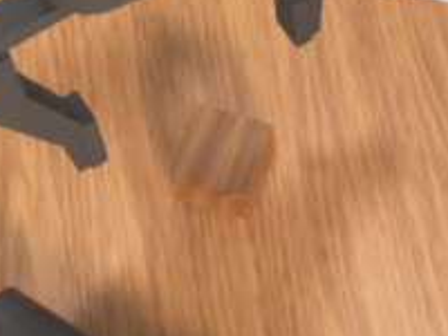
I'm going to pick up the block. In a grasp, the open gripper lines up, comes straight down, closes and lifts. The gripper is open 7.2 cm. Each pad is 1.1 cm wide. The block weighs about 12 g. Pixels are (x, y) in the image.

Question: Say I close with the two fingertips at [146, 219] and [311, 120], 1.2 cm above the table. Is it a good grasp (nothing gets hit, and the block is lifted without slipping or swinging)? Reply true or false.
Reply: true
